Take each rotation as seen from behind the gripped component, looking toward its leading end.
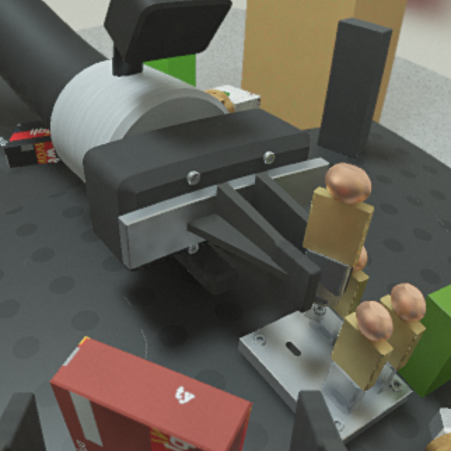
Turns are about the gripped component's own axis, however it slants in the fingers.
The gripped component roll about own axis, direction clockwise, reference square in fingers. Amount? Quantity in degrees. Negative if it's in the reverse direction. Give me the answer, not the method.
-25
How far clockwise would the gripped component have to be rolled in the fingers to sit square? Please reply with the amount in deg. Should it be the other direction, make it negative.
25
